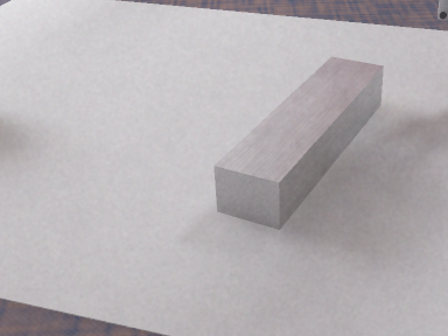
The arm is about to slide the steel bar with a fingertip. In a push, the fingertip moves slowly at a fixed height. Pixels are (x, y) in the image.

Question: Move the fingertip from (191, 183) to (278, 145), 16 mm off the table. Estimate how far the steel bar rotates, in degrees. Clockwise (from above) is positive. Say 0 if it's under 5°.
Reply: -17
